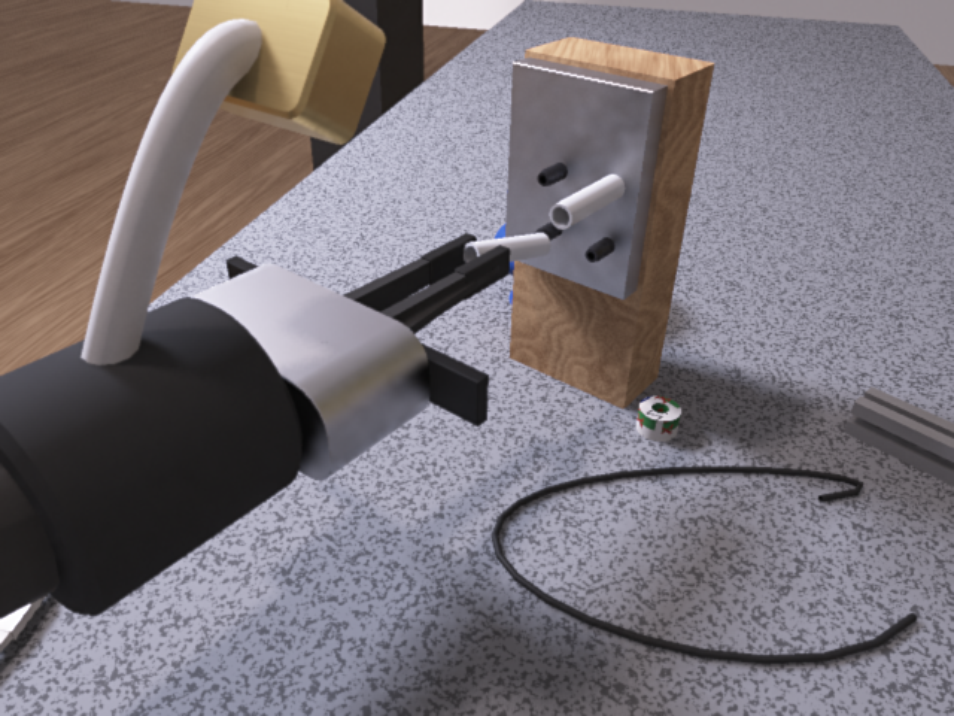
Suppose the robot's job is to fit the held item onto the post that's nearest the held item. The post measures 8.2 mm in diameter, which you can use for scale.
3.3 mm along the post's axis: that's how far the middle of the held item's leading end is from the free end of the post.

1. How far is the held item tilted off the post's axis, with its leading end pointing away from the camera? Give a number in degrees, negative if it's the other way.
-3

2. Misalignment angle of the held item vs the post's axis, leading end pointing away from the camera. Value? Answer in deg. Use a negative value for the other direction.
-3

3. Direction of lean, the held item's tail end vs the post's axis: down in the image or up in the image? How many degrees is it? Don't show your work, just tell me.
Up, 16°

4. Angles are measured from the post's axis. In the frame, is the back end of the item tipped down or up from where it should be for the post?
up

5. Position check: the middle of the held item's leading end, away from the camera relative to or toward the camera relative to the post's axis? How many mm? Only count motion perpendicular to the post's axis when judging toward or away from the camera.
Toward, 3 mm

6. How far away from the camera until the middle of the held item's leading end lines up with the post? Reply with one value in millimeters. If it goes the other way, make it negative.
3
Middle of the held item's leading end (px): (542, 244)
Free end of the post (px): (538, 237)
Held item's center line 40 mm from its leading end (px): (477, 254)
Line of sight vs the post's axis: 41°
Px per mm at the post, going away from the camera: 1.6
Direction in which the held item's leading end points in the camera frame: [0.77, -0.19, 0.61]
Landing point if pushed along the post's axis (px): (546, 242)
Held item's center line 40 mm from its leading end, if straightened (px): (490, 275)
